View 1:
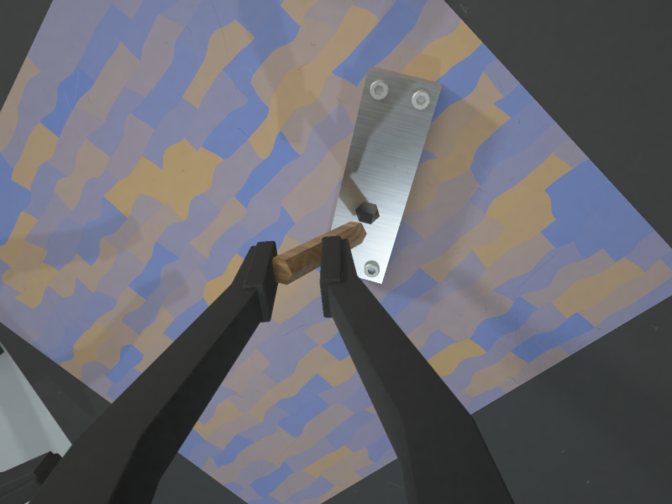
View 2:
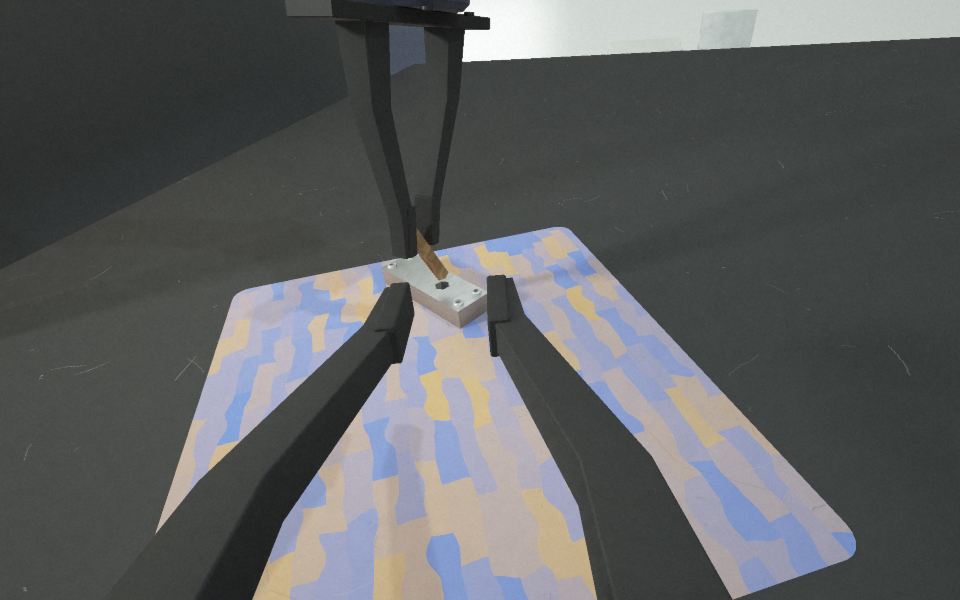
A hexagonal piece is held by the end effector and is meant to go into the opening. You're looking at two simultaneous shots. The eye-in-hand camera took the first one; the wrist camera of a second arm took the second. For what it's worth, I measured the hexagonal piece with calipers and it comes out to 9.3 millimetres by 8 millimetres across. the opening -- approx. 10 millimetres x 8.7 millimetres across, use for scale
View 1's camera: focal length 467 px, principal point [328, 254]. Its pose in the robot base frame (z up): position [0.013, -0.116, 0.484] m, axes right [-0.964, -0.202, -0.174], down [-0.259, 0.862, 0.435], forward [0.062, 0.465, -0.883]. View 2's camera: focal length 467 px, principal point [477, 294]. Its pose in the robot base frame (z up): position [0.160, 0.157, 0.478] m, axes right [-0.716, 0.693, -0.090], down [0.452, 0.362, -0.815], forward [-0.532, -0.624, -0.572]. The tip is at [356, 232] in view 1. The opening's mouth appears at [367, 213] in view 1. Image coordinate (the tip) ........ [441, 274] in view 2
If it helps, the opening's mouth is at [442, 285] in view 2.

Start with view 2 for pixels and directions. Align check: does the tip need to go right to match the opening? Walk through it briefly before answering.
Tip at [441, 274], opening at [442, 285]
Gap along the axis ≈ 11.0 mm
Pushed straight in, it lands at [444, 289]
Its miss has a component of 1.1 px right
Scale that way ≈ 1.57 px/mm
Offset = 1.1 / 1.57 = 0.7 mm
Final answer: no
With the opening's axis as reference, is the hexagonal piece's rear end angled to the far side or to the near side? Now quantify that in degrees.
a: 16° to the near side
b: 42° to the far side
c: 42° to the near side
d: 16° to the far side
a
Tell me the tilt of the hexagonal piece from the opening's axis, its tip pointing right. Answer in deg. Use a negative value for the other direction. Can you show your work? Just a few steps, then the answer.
Tip at [441, 274]
30 mm back along its center line: [419, 244]
If it were straight, that would be at [434, 231]
The difference has a component of 17.2 px left
At about 1.74 px/mm, that's 17.2 / 1.74 = 9.9 mm
Its rear end leans asin(9.9 / 30) = 19° that way, so its tip points right
Final answer: +19
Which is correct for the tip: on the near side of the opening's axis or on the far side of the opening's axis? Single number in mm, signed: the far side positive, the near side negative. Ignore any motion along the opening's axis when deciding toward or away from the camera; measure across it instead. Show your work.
View 2: tip at [441, 274], opening at [442, 285]
View 1: tip at [356, 232], opening at [367, 213]
Let g be the gap along the axis, d the offset away from view 2's camera, and s the offset to the right in view 2
s ≈ 0.7 mm
In view 2 it looks 6.6 mm out along the axis: 0.84 g + 0.55 d = 6.6
In view 1 it looks 8.0 mm out along the axis: 0.37 g - 0.76 d + 0.53 s = 8.0
Solving: g = 10.9 mm, d = -4.7 mm
Final answer: -4.7
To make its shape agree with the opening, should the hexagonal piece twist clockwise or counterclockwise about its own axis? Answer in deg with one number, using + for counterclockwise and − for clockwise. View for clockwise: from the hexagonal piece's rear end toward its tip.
-17
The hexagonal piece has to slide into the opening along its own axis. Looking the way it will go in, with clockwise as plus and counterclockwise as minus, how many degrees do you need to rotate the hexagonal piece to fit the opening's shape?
+17°
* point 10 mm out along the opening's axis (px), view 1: [364, 222]
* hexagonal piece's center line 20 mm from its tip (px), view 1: [325, 247]
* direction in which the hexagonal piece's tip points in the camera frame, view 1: [0.57, -0.30, 0.77]
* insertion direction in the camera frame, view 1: [0.17, -0.44, 0.88]
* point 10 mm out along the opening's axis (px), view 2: [440, 272]
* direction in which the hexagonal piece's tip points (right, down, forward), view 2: [0.37, 0.54, 0.75]
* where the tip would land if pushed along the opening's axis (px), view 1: [359, 221]
